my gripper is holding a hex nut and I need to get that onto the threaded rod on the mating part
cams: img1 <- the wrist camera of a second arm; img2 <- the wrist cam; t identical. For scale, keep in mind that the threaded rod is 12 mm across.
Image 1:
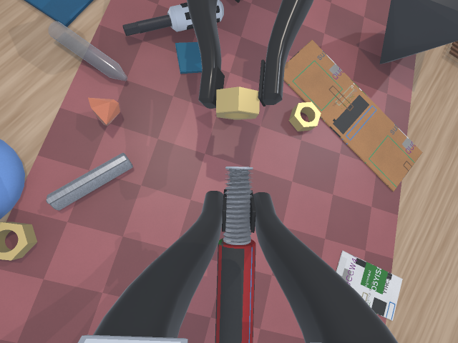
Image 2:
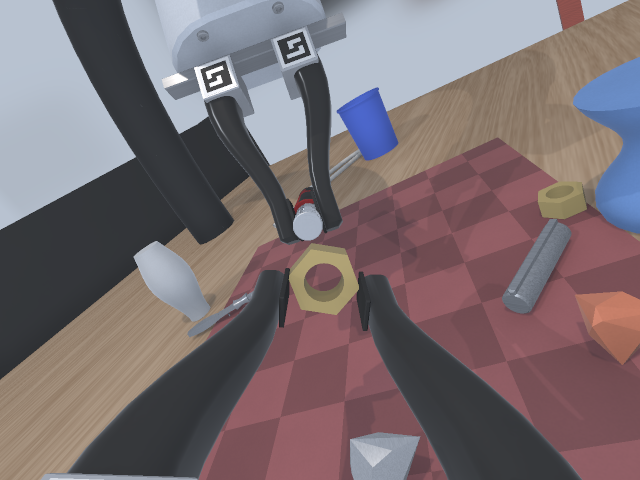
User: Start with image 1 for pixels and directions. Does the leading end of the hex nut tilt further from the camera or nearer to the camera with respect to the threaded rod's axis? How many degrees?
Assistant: further, 2°
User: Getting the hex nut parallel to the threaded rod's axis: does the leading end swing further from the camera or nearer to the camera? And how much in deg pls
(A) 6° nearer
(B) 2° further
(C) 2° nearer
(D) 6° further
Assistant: C
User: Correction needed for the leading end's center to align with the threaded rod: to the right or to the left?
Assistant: right
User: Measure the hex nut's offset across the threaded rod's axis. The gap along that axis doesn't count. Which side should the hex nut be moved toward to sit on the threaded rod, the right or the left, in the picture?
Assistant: right
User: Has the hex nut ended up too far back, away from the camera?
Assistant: Yes
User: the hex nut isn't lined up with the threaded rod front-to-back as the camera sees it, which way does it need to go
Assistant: forward, toward the camera
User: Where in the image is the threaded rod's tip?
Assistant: [239, 166]
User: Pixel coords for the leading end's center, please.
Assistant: [236, 115]
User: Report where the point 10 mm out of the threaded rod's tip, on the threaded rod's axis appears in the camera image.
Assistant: [239, 142]
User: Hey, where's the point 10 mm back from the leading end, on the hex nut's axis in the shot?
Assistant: [237, 94]
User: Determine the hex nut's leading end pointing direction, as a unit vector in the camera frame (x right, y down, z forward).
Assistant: [-0.03, 1.00, 0.04]
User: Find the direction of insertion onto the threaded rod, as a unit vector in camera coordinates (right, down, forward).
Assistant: [-0.03, 1.00, 0.00]
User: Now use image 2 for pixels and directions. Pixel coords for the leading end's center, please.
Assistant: [323, 273]
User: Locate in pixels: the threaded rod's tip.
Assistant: [307, 226]
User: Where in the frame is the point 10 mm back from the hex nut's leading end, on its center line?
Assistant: [323, 282]
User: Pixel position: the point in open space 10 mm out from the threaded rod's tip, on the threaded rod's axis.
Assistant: [307, 231]
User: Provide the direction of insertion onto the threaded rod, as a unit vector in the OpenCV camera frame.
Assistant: [-0.02, -0.21, 0.98]
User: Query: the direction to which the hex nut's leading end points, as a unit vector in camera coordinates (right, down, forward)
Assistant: [-0.01, -0.18, 0.98]
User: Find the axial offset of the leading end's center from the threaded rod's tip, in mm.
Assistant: 24 mm
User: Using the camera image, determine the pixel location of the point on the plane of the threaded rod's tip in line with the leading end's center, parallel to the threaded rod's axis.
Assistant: [321, 255]
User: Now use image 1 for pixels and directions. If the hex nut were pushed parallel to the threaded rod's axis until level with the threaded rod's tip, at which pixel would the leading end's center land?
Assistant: [235, 167]
